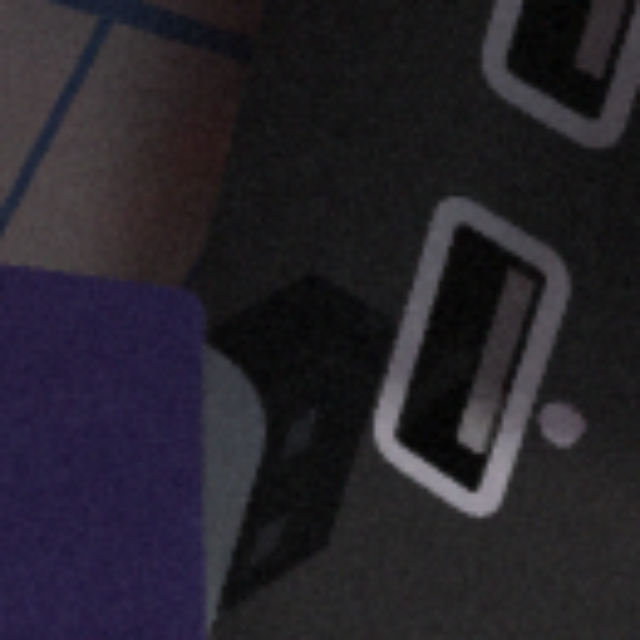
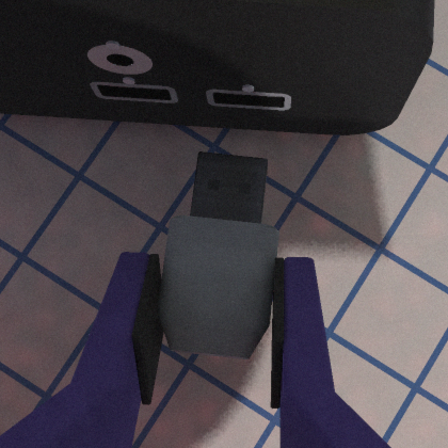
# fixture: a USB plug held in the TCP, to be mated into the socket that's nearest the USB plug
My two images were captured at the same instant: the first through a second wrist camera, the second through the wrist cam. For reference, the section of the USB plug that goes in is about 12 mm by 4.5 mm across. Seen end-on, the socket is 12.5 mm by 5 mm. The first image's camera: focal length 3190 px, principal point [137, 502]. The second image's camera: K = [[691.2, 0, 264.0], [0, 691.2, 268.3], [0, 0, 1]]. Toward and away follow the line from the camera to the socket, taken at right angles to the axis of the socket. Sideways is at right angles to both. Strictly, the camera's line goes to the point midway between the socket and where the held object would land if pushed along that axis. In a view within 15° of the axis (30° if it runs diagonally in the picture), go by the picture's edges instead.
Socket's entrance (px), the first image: [468, 359]
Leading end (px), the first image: [322, 410]
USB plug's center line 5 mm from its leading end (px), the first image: [250, 453]
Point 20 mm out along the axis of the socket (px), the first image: [180, 539]
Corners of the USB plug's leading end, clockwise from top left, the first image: [314, 266], [401, 320], [329, 549], [247, 494]
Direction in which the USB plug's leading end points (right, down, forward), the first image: [0.62, -0.37, 0.69]
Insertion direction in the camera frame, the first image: [0.64, -0.39, 0.66]
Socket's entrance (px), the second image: [248, 99]
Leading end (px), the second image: [233, 158]
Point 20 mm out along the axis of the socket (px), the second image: [240, 210]
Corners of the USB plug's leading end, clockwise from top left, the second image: [198, 150], [268, 158], [267, 166], [200, 159]
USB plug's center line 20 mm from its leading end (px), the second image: [219, 271]
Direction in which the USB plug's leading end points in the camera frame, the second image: [0.11, -0.98, 0.18]
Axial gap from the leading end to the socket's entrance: 10.7 mm
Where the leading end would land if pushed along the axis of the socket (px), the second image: [238, 100]
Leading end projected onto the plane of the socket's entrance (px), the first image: [470, 320]
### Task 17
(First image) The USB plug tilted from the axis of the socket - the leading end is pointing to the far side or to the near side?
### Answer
Far side
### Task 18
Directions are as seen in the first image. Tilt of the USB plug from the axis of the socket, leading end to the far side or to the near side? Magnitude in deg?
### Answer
2.6° to the far side
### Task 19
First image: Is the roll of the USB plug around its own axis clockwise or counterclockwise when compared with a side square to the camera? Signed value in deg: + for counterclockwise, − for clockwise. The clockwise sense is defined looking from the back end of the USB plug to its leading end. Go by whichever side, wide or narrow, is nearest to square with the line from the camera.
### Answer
+33.8
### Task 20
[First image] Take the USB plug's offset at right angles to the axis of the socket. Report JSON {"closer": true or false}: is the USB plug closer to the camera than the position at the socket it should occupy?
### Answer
{"closer": true}
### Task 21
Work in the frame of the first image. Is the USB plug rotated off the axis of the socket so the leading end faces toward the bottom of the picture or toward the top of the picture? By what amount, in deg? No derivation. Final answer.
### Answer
0.3° down
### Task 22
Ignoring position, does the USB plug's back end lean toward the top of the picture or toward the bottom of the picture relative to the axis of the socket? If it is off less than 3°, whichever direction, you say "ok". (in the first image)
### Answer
ok
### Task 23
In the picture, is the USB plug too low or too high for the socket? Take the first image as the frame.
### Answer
It's too high in the picture.
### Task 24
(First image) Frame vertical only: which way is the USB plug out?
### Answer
Toward the top
